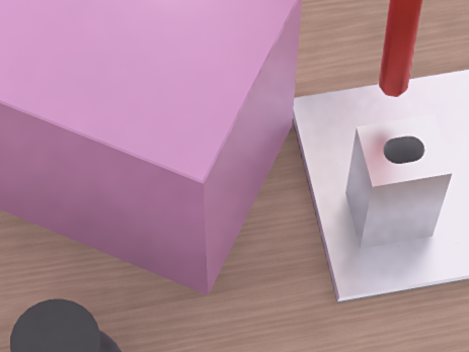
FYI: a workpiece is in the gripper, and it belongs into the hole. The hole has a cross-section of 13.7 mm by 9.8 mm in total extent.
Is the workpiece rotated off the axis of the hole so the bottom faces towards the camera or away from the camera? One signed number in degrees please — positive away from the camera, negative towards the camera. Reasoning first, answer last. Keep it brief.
Bottom at [392, 92]
30 mm back along its center line: [400, 34]
If it were straight, that would be at [402, 40]
The difference has a component of 5.1 px away from the camera
At about 2.75 px/mm, that's 5.1 / 2.75 = 1.9 mm
Its tail end leans asin(1.9 / 30) = 4° that way, so its bottom points towards the camera
So: -4
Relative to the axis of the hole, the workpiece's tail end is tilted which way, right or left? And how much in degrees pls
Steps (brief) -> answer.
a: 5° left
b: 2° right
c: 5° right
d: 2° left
Bottom at [392, 92]
30 mm back along its center line: [400, 34]
If it were straight, that would be at [402, 40]
The difference has a component of 3.1 px left
At about 3.33 px/mm, that's 3.1 / 3.33 = 0.9 mm
Its tail end leans asin(0.9 / 30) = 2° that way, so its bottom points right
So: d
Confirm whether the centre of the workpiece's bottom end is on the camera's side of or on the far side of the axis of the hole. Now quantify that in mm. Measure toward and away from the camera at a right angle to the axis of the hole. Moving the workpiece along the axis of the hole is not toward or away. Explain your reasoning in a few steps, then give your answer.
Bottom at [392, 92], hole at [404, 149]
Gap along the axis ≈ 13.9 mm
Pushed straight in, it lands at [387, 114]
Its miss has a component of 31.4 px away from the camera
Scale that way ≈ 2.62 px/mm
Offset = 31.4 / 2.62 = 12.0 mm
So: far side, 12.0 mm
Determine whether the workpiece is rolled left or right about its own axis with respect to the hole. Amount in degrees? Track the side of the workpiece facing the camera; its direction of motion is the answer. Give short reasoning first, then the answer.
Across its bottom, its midline runs from [383, 90] to [400, 93]
Matched to the hole, that would run from [383, 93] to [400, 90]
So it's rolled about 24° left
So: left, 24°
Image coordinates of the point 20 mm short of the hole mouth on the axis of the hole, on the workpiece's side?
[411, 118]
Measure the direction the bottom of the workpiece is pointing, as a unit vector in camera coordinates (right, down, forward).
[0.02, 0.51, 0.86]
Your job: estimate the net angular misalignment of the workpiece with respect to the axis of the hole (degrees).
4°
